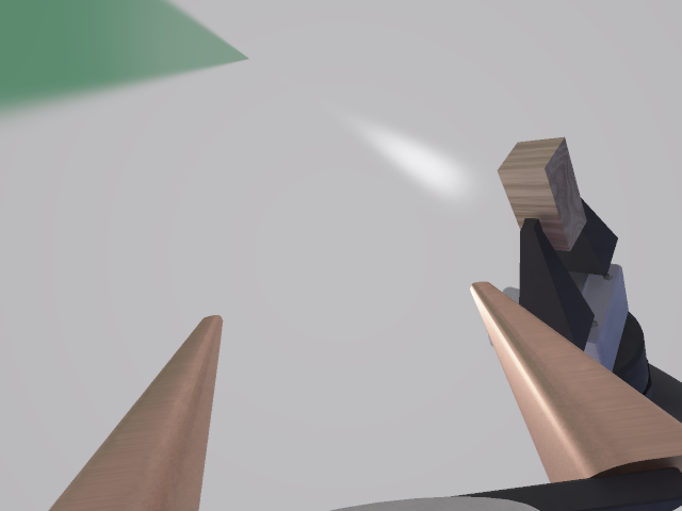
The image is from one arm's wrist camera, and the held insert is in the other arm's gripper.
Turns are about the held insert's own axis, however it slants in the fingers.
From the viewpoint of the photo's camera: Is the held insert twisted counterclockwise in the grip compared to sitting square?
no
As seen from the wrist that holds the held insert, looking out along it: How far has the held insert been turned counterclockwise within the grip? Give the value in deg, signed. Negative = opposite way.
5
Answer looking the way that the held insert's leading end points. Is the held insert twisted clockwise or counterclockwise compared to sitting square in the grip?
counterclockwise
